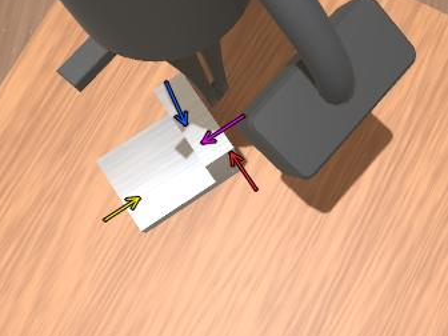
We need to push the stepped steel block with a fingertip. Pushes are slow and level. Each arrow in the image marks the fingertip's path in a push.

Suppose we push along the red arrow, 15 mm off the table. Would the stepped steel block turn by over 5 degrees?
Yes.

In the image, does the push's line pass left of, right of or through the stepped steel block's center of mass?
Right of it

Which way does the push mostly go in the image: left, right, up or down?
up
